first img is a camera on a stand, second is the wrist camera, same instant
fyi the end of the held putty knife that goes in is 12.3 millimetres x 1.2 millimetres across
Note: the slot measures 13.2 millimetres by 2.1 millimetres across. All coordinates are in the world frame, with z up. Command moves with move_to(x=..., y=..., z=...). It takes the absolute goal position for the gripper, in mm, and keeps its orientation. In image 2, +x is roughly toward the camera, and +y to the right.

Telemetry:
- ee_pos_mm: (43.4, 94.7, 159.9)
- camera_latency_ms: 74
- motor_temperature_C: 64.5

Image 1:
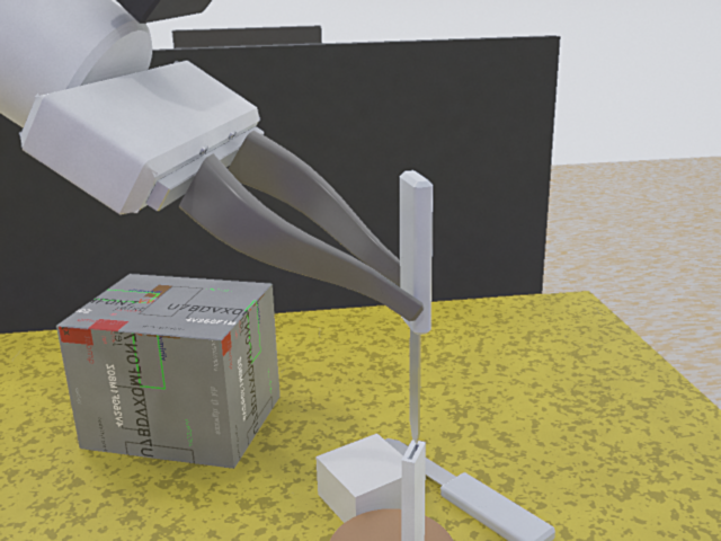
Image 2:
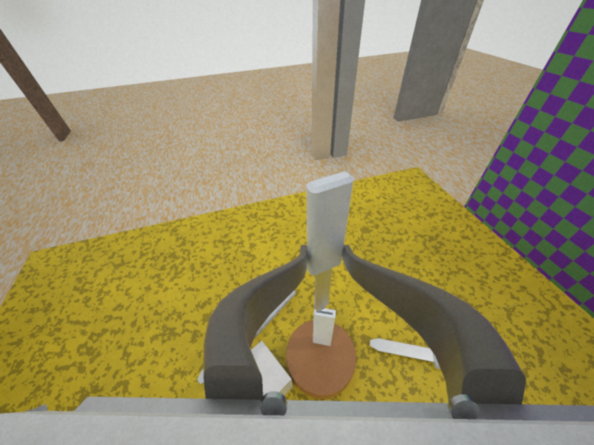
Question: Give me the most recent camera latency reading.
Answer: 74 ms
